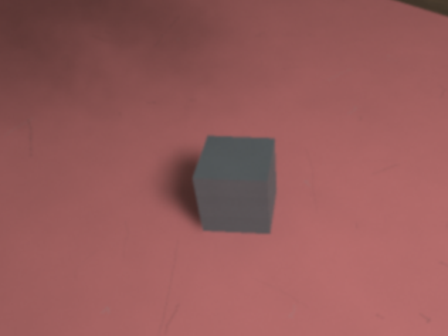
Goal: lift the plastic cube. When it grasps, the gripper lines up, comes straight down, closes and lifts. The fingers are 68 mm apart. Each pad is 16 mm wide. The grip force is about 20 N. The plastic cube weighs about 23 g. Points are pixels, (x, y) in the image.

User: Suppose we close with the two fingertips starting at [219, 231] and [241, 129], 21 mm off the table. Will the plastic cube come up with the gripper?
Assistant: Yes
